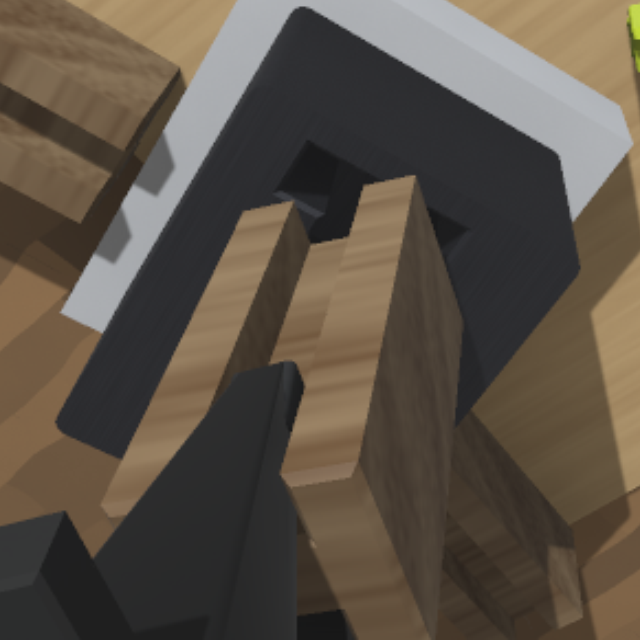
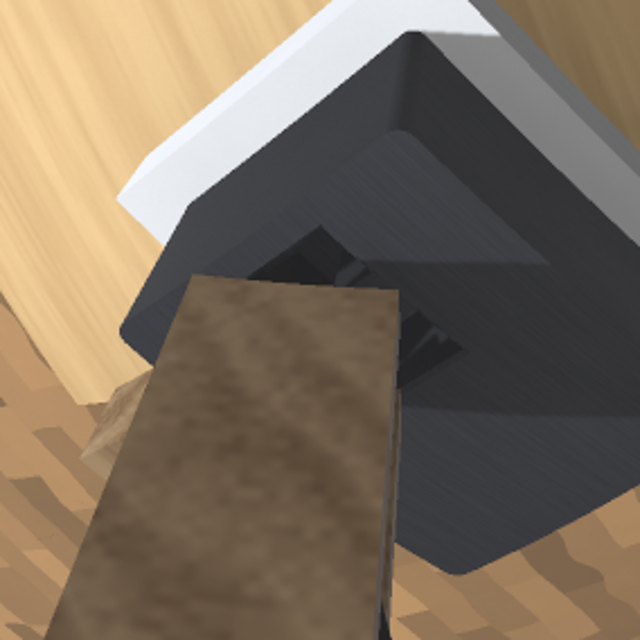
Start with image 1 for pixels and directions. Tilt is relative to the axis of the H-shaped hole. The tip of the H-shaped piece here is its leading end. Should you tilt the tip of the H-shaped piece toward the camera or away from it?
away
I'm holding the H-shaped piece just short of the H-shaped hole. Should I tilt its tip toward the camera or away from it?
Away from the camera.
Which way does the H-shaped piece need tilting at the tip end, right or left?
Left
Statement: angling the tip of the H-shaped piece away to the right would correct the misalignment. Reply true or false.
false
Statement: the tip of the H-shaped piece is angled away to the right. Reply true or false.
true
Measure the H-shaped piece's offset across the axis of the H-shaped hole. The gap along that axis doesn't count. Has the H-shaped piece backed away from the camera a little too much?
No
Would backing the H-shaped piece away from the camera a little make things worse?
No
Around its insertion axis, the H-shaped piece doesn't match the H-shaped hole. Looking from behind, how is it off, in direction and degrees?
Clockwise by 43°
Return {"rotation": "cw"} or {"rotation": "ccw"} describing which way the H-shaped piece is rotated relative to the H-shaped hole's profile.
{"rotation": "cw"}
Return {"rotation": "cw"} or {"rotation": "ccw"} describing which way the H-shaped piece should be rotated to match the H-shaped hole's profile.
{"rotation": "ccw"}
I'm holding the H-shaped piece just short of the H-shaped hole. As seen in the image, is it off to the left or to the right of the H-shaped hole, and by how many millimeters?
To the right, 2.7 mm
